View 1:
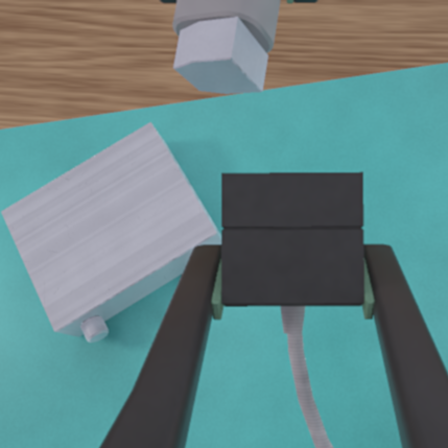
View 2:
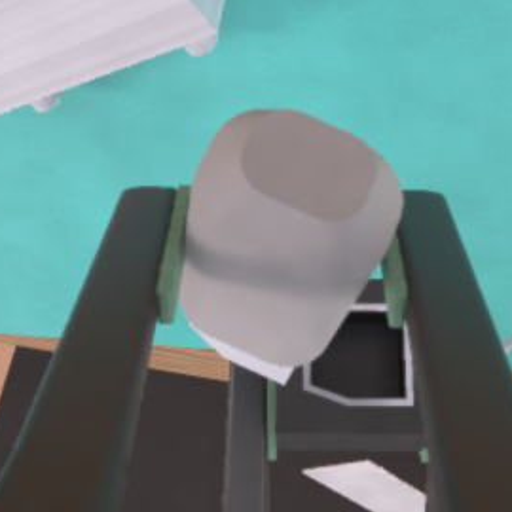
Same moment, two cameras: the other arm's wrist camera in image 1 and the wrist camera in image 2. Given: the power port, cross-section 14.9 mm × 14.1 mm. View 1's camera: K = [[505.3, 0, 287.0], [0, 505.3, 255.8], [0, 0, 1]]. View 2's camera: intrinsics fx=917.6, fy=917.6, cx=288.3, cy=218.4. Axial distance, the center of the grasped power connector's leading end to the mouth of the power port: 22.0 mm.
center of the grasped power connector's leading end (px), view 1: [216, 78]
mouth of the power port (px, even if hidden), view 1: [292, 184]
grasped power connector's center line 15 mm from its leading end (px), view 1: [227, 11]
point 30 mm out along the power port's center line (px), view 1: [291, 39]
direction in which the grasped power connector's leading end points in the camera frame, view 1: [-0.14, 0.98, -0.12]
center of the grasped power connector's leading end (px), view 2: [253, 317]
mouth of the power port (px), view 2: [357, 353]
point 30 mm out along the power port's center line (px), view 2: [375, 304]
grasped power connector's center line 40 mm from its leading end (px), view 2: [303, 181]
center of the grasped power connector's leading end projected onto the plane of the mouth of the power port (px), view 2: [258, 351]
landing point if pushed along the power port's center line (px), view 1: [216, 185]
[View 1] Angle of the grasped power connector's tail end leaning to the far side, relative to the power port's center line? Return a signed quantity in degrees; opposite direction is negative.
4
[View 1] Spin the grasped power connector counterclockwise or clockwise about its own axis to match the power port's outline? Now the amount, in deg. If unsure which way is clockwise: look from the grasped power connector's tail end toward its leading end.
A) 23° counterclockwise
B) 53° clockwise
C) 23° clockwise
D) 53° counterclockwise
A
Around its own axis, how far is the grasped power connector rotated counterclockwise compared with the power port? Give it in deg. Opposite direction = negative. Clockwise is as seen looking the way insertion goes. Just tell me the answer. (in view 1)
-23
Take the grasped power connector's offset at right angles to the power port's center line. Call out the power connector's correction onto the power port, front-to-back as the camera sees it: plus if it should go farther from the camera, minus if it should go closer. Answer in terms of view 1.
-1.4 mm
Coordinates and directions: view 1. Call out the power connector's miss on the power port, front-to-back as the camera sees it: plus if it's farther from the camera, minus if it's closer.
+1.4 mm
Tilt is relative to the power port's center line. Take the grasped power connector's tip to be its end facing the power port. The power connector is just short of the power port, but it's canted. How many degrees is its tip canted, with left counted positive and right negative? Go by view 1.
+9°
